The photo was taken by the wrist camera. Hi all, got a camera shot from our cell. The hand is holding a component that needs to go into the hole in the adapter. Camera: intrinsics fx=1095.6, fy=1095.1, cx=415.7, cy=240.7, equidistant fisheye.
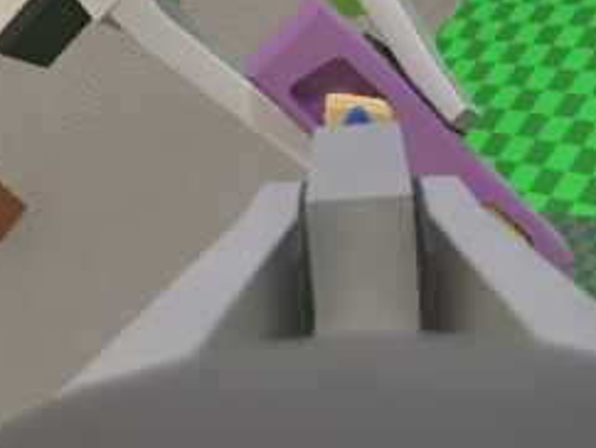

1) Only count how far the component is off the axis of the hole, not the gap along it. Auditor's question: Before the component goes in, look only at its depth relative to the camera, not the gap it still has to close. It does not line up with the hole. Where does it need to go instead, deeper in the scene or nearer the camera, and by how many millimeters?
Nearer the camera, 3 mm

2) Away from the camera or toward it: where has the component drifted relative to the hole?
Away from it

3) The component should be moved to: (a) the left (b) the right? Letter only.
a

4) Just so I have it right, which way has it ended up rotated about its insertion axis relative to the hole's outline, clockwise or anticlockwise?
Clockwise

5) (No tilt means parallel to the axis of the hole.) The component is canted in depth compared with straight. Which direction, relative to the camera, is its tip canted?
Away from the camera

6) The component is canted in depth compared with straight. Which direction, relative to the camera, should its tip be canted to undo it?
Toward the camera

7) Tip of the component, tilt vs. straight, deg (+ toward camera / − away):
-6.5°

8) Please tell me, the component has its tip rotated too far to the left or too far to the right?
Too far to the right.

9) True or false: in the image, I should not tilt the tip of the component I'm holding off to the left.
False
